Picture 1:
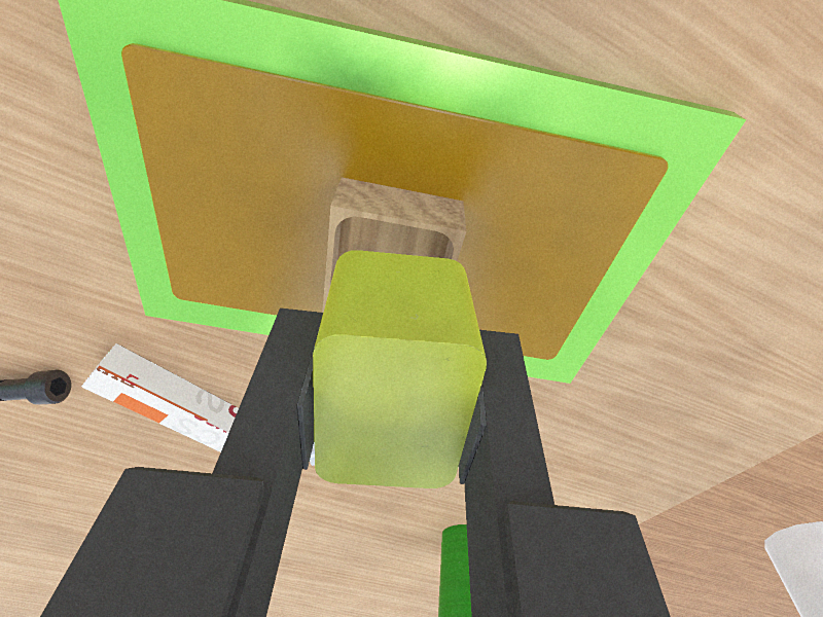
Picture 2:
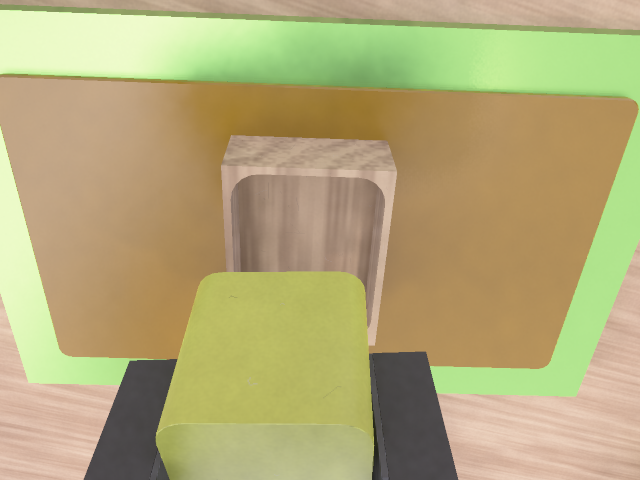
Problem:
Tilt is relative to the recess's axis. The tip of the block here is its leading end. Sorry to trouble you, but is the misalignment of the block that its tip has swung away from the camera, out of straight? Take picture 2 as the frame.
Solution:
No
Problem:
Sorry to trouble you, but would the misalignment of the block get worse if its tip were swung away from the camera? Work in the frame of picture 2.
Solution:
No
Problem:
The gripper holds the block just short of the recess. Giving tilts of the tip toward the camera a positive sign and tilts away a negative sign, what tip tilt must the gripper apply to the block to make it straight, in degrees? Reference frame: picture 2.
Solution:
-6.6°
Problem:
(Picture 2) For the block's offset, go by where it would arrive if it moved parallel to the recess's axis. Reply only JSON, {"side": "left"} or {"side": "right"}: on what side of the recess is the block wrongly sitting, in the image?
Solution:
{"side": "left"}
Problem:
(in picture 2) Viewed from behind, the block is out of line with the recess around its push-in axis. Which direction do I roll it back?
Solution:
Clockwise
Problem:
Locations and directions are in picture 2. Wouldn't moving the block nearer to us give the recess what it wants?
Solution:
Yes
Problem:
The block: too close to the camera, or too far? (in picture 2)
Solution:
Too far
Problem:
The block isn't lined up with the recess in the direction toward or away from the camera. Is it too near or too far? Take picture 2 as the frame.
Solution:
Too far
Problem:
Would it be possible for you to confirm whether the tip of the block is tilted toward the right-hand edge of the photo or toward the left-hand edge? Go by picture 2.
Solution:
It is tilted toward the right-hand edge.
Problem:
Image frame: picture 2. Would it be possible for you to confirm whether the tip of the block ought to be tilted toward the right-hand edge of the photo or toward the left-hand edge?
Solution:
It ought to be tilted toward the left-hand edge.
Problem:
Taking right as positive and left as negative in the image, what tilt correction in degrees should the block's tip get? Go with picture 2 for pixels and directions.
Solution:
-1.9°
